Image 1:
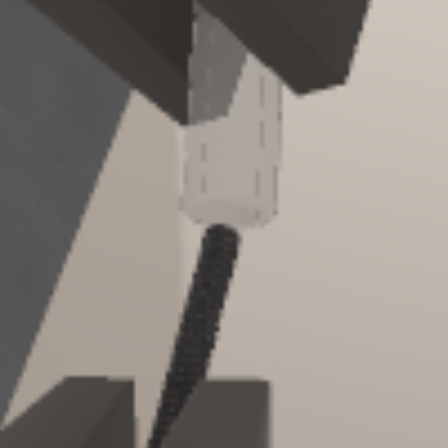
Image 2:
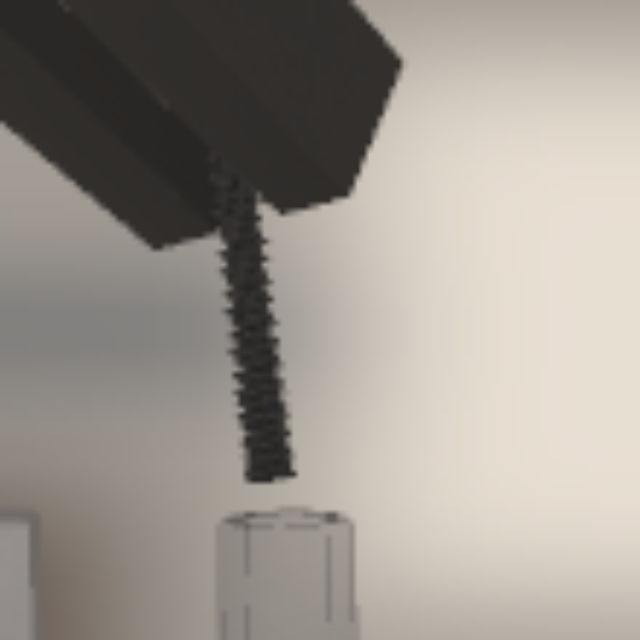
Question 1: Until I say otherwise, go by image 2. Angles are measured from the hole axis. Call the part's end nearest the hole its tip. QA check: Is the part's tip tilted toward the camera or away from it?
The tip is tilted 16° away from the camera.
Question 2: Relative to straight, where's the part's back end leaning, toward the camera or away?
It's leaning toward the camera.
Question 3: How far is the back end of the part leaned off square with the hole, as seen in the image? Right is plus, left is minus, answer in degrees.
-6°
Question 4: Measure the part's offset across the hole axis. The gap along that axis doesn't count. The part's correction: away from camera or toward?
Away from the camera.
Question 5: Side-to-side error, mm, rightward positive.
-0.7 mm
